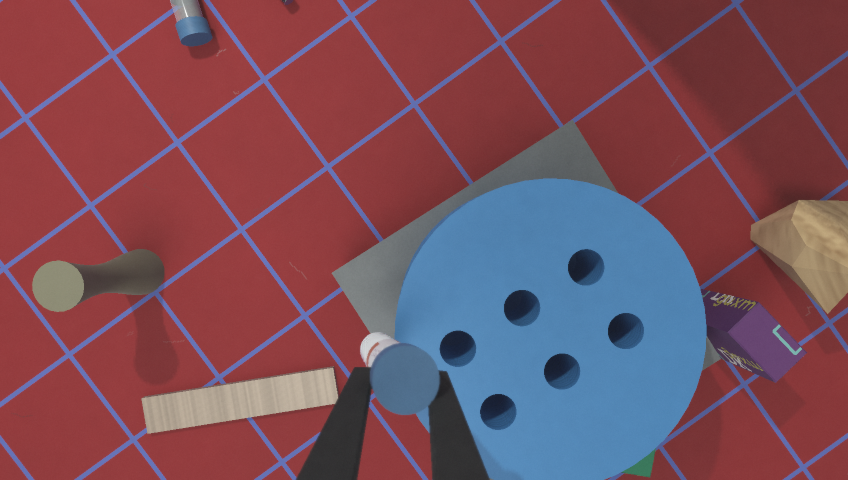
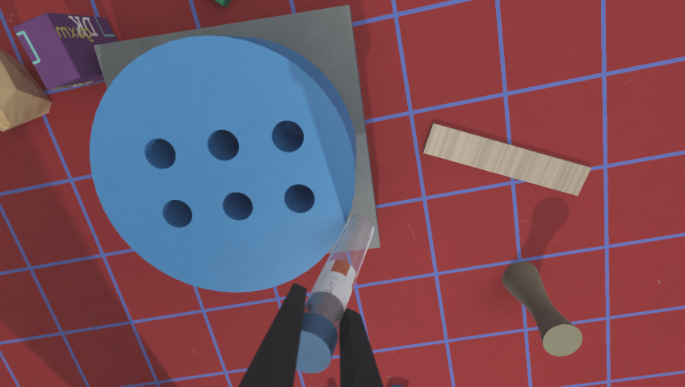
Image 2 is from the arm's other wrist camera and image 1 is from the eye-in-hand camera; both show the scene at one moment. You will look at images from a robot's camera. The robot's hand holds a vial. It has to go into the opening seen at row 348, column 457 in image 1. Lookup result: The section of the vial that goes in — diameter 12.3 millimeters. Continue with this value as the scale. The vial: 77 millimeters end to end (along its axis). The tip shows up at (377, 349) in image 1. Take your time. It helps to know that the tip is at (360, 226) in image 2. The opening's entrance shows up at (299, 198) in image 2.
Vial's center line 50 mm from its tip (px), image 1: (392, 365)
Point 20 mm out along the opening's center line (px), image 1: (462, 362)
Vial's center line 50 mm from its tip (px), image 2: (330, 294)
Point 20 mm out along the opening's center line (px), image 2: (292, 216)
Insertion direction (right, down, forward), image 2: [0.04, -0.33, 0.94]
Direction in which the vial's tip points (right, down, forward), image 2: [0.23, -0.38, 0.89]
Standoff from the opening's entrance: 1 mm
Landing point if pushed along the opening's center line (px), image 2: (360, 225)
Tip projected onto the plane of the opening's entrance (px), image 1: (377, 348)
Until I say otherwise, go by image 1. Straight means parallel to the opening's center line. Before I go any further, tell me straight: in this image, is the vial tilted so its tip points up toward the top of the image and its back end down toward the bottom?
No
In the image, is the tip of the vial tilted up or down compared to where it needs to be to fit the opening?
down
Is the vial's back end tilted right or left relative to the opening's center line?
Right
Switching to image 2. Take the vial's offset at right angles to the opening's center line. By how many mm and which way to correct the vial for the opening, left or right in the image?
28 mm left
